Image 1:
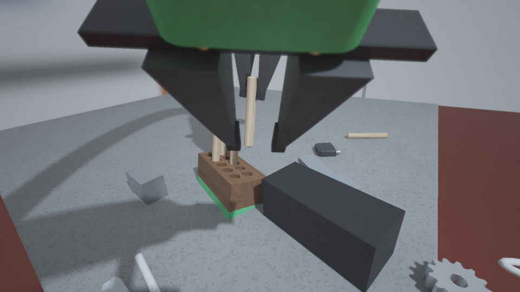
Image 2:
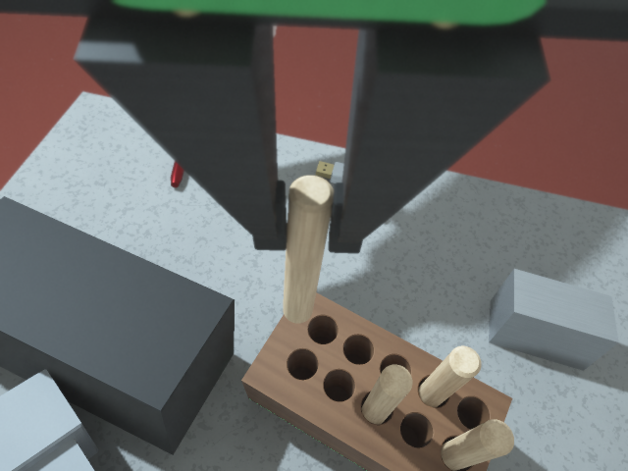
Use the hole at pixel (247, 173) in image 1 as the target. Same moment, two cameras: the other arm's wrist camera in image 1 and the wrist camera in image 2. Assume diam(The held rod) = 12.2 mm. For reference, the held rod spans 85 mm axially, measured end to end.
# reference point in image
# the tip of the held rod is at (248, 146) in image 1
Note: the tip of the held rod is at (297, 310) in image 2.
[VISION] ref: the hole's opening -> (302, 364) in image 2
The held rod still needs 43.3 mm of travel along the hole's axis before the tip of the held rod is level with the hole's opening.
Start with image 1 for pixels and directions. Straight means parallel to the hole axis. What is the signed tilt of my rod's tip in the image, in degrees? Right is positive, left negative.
2.5°

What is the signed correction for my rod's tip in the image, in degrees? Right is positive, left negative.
-2.5°

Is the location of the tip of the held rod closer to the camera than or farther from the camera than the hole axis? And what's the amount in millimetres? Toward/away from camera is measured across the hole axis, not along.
10.5 mm closer

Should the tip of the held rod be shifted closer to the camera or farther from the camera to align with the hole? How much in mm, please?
10.5 mm farther

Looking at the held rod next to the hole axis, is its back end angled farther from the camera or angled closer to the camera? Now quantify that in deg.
0.6° farther
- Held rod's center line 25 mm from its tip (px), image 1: (249, 127)
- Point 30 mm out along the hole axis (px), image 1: (249, 153)
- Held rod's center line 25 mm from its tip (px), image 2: (300, 285)
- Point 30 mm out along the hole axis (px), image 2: (303, 344)
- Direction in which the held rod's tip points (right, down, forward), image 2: [-0.08, 0.50, 0.86]
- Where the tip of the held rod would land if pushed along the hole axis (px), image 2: (297, 342)
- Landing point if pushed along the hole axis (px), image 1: (245, 176)

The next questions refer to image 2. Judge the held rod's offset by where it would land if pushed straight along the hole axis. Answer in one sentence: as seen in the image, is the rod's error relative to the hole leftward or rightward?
Its error is leftward.

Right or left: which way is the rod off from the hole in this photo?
It's off to the left.

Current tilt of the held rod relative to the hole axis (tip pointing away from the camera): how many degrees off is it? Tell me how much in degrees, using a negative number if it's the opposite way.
-0.6

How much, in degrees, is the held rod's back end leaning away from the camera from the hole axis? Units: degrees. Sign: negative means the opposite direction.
+0.6
